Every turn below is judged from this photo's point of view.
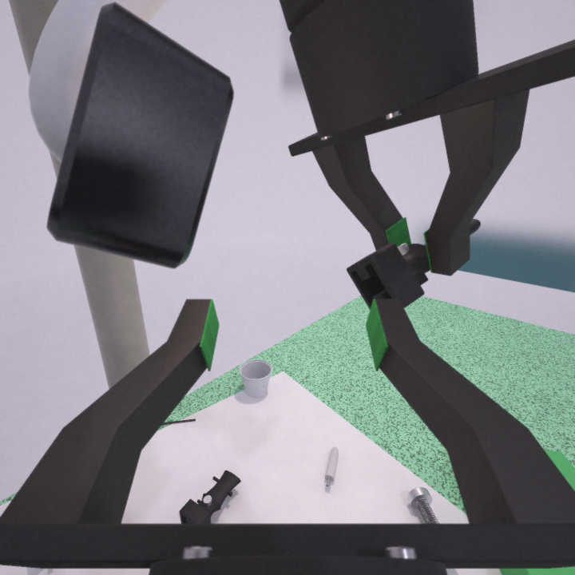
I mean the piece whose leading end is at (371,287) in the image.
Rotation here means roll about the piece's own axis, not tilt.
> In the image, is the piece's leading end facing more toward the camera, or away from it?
Toward

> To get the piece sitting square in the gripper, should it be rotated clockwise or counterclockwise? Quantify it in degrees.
Clockwise, 28°
